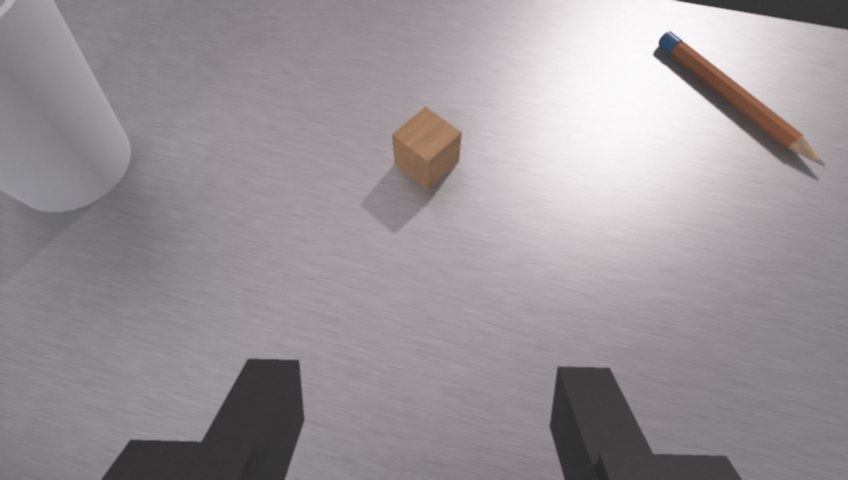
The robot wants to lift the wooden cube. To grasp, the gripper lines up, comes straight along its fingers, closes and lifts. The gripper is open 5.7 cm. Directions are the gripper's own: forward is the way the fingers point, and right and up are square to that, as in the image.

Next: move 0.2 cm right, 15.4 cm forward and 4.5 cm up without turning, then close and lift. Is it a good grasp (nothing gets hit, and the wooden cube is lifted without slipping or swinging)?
No.

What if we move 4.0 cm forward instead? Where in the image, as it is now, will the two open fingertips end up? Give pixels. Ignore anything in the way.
(333, 303) and (525, 308)

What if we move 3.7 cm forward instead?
(332, 307) and (526, 312)

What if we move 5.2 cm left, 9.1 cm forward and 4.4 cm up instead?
(208, 122) and (368, 125)

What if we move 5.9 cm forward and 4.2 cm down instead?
(348, 380) and (506, 384)

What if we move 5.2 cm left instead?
(79, 382) and (326, 389)

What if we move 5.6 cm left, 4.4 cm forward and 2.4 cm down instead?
(165, 358) and (341, 363)
